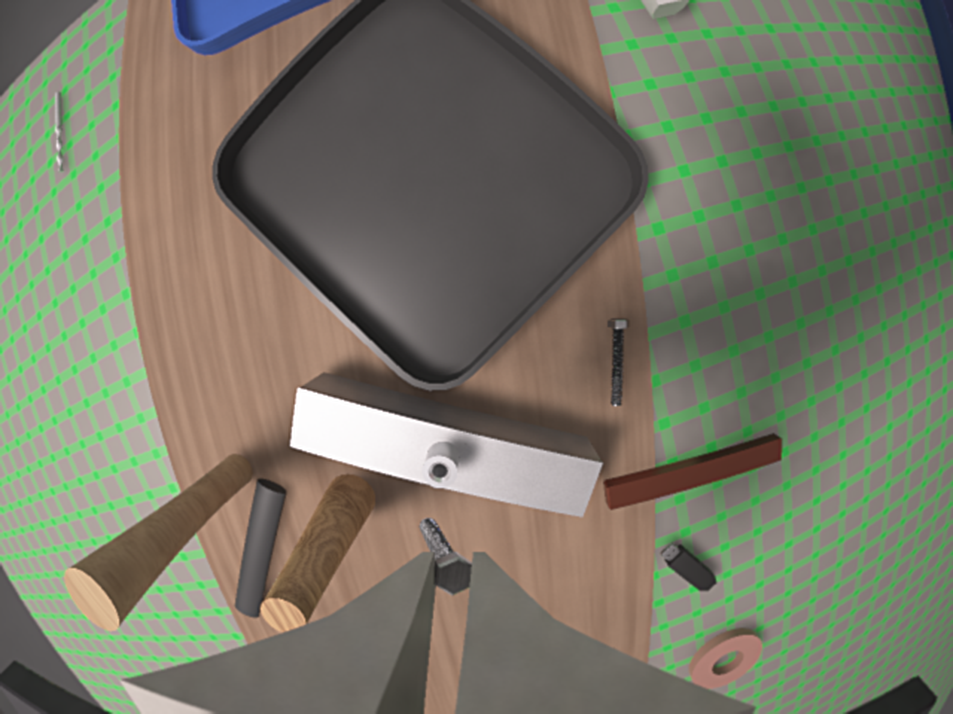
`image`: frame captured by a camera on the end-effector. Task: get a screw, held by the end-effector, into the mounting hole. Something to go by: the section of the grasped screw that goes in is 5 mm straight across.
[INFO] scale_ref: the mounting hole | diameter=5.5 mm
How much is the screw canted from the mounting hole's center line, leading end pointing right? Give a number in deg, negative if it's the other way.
-12.1

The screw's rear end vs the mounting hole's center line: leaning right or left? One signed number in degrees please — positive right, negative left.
12.1

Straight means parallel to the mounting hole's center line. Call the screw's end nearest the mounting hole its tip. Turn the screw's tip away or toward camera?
toward

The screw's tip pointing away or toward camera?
away

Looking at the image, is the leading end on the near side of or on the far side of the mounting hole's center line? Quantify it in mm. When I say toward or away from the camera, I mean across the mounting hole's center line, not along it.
Far side, 0.7 mm

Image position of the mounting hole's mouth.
[439, 472]

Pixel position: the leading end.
[428, 525]

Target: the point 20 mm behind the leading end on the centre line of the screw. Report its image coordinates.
[441, 550]

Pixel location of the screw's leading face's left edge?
[419, 524]

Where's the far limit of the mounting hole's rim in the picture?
[438, 479]

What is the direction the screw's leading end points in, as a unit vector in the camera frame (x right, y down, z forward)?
[-0.25, 0.06, 0.97]

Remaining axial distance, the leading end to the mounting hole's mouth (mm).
34.1 mm

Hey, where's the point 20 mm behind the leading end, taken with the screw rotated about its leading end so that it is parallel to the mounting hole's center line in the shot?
[418, 568]

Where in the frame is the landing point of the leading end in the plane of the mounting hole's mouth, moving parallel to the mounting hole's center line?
[439, 474]
